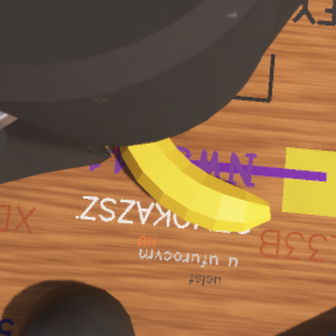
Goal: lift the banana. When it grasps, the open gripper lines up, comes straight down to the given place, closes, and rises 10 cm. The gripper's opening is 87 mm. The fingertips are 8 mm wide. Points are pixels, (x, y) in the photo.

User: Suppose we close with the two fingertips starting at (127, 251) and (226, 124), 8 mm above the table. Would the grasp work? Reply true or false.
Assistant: true
